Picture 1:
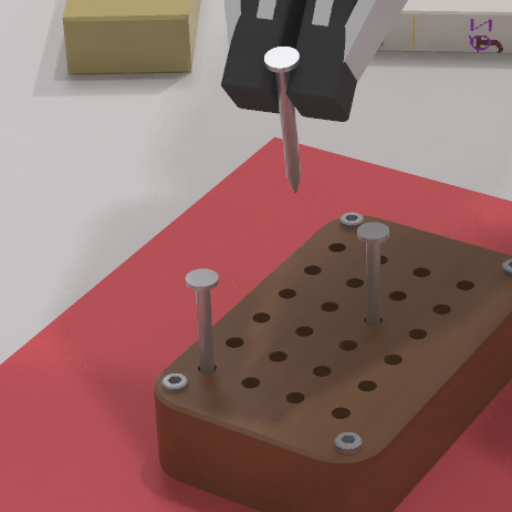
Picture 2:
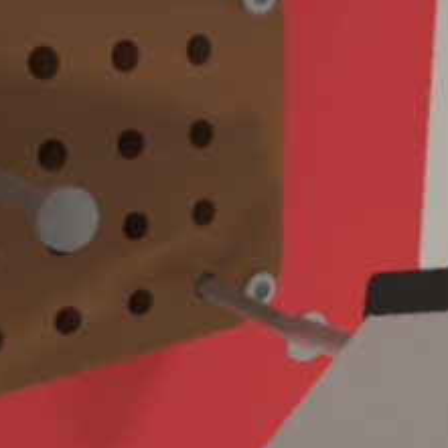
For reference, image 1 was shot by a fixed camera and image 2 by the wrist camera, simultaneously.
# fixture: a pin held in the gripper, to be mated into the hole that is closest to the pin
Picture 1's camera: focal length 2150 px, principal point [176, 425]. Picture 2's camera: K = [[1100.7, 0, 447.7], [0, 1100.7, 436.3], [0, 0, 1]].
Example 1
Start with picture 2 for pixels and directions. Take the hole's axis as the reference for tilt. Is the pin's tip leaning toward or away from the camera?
It's leaning toward the camera.
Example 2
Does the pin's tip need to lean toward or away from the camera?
It needs to lean away from the camera.
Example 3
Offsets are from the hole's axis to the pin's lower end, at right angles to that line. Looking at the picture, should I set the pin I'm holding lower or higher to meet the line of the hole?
lower
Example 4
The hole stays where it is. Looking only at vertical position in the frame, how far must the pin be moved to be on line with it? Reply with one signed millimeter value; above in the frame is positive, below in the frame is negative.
-2.4 mm
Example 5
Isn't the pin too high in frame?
Yes
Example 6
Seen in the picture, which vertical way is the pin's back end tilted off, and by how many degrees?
Up, 7.6°
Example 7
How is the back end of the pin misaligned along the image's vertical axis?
Tilted up
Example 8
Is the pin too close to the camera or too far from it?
Too far
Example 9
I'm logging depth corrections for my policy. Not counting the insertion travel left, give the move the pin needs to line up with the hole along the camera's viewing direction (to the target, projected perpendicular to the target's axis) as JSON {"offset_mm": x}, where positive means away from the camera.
{"offset_mm": -2.1}
